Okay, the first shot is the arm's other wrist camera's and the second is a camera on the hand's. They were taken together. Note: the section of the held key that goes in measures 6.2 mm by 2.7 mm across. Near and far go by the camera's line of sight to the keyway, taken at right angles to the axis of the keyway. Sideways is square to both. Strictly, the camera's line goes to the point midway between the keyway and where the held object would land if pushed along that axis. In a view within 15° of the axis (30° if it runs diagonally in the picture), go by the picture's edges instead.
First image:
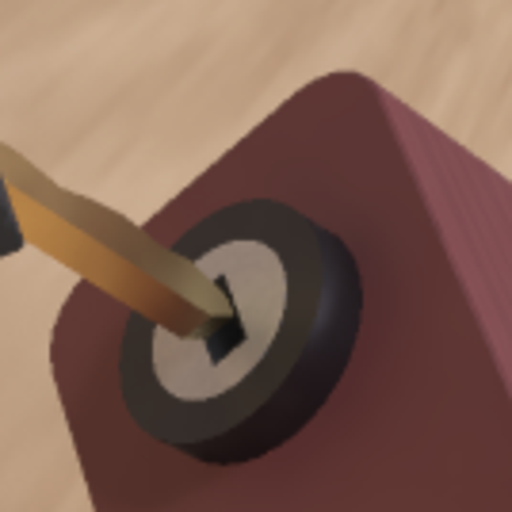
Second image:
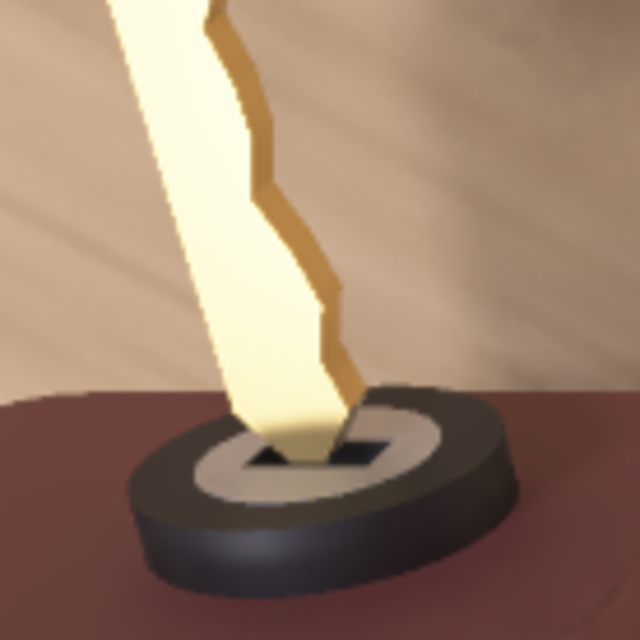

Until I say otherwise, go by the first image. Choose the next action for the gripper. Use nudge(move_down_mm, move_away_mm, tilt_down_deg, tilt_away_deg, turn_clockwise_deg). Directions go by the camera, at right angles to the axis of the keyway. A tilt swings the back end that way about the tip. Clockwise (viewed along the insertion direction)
nudge(0.0, 0.0, 3, 1, 2)
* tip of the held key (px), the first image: (216, 318)
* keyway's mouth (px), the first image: (219, 319)
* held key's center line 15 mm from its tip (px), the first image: (50, 210)
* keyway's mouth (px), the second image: (319, 454)
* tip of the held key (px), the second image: (318, 450)
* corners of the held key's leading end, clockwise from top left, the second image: (311, 439), (346, 438), (325, 461), (290, 462)
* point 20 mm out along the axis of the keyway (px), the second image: (227, 96)
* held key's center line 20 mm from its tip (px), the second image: (216, 99)
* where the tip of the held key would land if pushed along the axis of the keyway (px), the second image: (319, 454)
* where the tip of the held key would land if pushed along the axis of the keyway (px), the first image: (218, 319)
